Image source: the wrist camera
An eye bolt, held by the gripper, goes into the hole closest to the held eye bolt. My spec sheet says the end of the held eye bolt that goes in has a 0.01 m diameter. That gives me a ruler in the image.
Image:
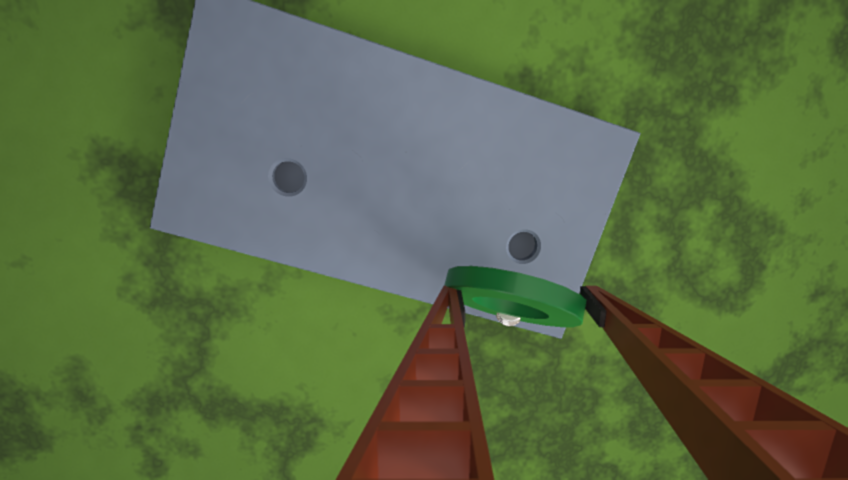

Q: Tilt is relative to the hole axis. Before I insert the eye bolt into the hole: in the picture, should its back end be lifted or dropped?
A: Dropped
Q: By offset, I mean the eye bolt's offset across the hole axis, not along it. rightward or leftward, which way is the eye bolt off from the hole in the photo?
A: leftward
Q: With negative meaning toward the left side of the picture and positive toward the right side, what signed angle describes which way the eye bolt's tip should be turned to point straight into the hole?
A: -12°
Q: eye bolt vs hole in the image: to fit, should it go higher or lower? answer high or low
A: high
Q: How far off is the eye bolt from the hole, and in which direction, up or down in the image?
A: 22.2 mm down
